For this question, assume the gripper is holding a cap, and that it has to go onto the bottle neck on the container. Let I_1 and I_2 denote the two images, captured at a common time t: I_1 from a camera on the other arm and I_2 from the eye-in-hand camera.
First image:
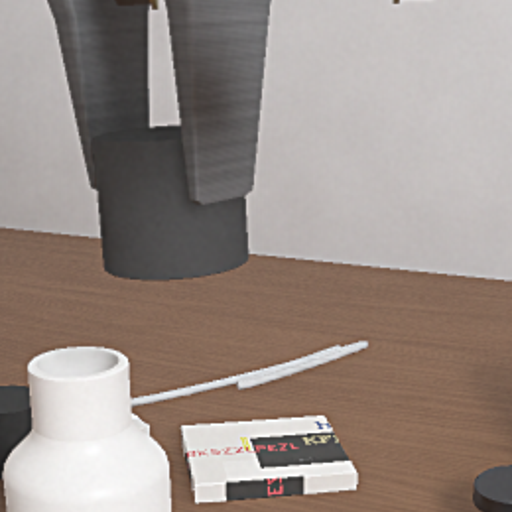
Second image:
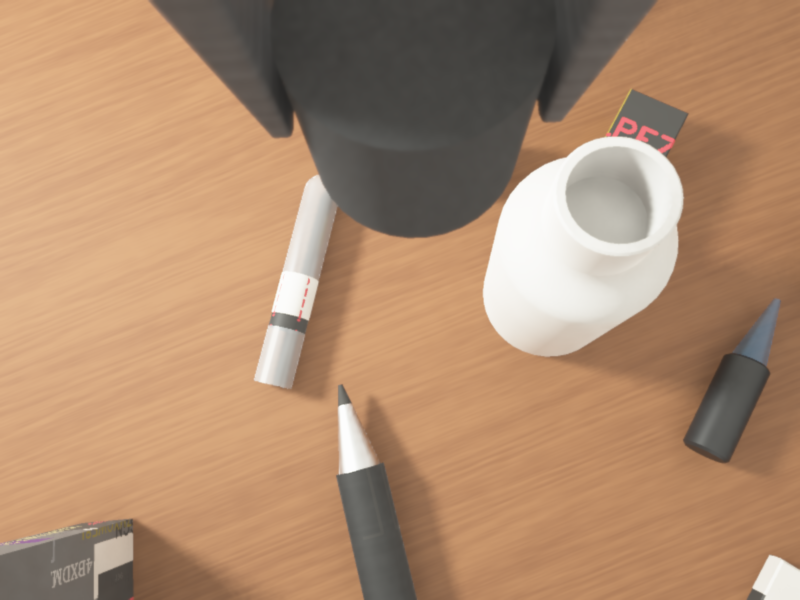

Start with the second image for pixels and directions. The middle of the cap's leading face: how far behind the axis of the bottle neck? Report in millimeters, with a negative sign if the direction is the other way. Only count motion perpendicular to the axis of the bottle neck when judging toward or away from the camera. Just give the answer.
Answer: -17
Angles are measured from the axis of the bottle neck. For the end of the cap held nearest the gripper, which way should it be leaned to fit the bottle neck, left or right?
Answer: left
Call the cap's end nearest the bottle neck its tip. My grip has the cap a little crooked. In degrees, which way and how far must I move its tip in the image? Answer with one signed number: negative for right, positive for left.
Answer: -2°
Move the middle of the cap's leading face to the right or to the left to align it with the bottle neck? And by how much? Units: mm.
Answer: Right, 40 mm
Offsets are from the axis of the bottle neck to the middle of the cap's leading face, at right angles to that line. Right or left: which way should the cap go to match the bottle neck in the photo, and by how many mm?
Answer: Right, 40 mm
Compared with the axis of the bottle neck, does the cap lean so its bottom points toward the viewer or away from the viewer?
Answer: Toward
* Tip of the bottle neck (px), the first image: (77, 362)
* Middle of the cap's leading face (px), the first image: (176, 262)
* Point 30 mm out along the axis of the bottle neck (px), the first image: (71, 255)
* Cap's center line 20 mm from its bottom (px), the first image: (170, 179)
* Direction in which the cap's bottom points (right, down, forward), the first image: [0.05, 0.98, 0.21]
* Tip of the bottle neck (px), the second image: (618, 194)
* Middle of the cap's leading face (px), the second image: (415, 142)
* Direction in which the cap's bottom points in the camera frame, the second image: [0.05, 0.23, 0.97]
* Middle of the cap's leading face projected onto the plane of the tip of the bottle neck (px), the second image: (423, 213)
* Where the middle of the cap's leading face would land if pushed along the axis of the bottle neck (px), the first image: (181, 401)
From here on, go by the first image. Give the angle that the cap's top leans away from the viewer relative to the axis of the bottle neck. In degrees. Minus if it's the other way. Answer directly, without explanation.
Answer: 1
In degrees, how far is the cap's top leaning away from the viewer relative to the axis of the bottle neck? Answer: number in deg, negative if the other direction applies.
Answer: 1
